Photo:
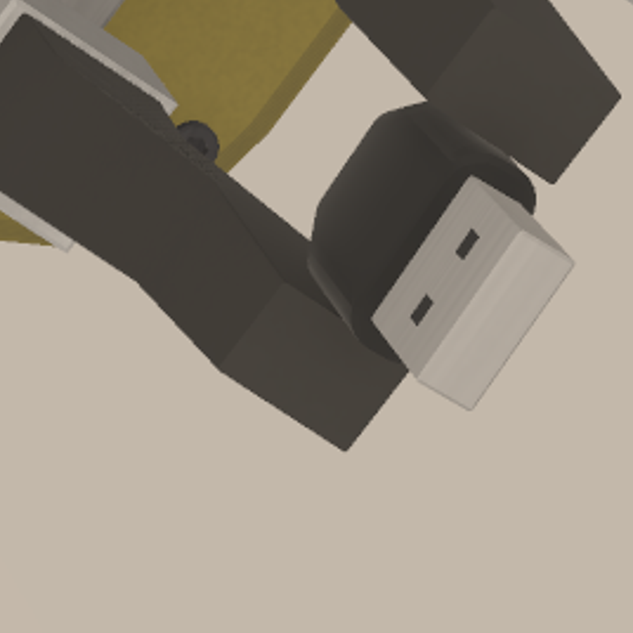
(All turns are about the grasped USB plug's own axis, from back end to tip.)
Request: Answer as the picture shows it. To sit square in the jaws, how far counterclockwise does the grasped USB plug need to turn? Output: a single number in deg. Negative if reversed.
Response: -3
